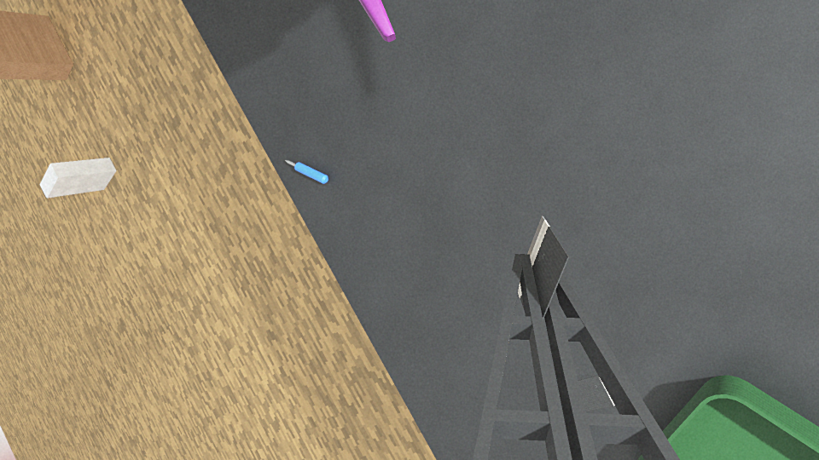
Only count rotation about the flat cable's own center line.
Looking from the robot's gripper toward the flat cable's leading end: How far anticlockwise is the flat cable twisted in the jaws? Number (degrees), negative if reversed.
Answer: -15
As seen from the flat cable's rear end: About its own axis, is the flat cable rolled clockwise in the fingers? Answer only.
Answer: yes
